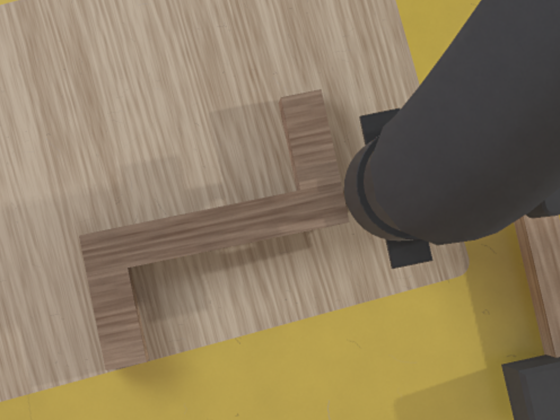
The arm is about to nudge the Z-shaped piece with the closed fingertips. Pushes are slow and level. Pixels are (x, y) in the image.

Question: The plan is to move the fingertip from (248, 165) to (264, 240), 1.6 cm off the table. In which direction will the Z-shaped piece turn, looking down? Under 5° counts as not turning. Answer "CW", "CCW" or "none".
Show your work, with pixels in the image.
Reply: In the image, it goes mostly down.
The center of mass is at (214, 229).
The push's line passes right of the center of mass.
Pushing down, right of the center of mass, turns it clockwise.
Answer: CW
